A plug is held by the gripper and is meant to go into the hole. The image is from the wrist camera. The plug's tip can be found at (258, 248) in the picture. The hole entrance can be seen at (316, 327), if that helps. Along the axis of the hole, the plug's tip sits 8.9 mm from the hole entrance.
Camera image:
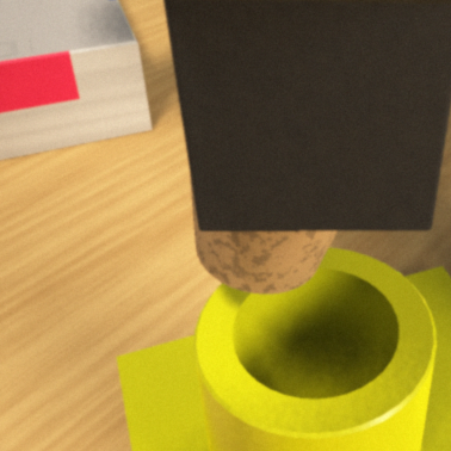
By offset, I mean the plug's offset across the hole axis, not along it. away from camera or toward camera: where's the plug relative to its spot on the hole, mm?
away from camera, 5.3 mm
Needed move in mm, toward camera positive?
5.3 mm
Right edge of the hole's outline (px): (398, 322)
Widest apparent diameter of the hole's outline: 167 px
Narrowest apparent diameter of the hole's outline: 130 px
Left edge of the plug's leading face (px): (196, 242)
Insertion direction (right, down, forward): [-0.04, 0.81, 0.58]
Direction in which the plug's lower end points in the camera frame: [-0.23, 0.81, 0.54]
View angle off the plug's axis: 48°
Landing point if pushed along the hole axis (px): (262, 299)
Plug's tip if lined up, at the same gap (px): (316, 276)
